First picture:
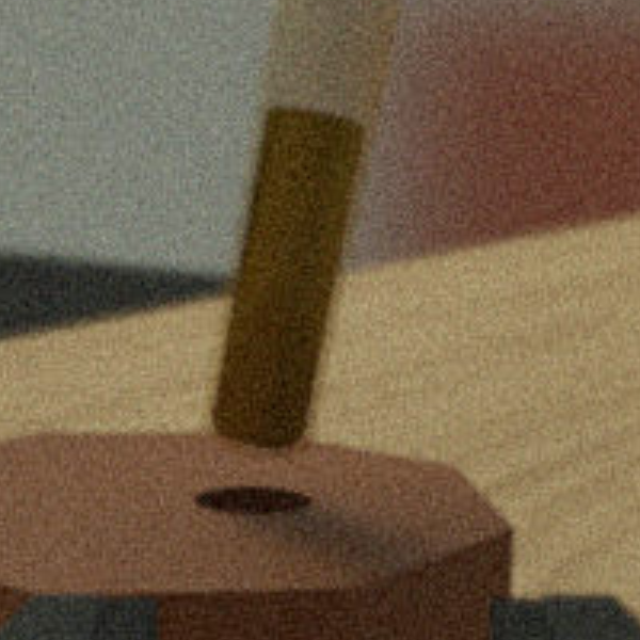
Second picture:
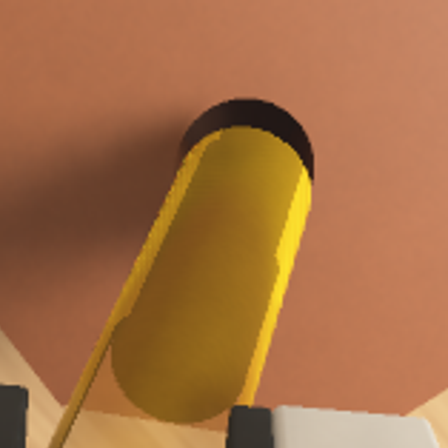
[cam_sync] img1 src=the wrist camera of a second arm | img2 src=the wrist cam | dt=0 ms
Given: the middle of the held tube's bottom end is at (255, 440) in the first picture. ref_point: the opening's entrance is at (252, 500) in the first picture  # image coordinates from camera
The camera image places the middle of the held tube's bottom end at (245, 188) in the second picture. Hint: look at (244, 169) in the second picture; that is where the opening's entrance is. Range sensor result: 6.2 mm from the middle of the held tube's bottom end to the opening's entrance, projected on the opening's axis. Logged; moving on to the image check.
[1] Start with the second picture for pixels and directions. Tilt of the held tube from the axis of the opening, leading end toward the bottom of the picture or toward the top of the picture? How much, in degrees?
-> 7 degrees up
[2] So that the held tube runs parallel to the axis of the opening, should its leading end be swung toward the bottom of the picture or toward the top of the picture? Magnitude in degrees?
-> 7 degrees down
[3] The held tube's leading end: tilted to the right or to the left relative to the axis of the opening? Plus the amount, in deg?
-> 9 degrees right
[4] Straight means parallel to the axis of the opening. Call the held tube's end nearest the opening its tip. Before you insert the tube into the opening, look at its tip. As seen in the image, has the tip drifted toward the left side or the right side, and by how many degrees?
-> The right side, 9 degrees
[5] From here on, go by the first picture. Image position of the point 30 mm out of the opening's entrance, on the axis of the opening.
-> (256, 201)
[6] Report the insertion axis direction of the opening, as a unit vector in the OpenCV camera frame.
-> [-0.02, 0.96, 0.27]
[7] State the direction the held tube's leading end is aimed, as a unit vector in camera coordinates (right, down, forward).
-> [-0.19, 0.91, 0.38]
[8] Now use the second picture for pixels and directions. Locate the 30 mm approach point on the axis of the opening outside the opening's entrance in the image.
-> (256, 268)
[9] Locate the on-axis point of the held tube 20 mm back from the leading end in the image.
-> (207, 286)
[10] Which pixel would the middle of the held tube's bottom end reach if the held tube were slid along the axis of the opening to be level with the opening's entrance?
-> (243, 171)
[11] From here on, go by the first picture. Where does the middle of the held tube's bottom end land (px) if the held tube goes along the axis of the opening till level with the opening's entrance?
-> (254, 500)
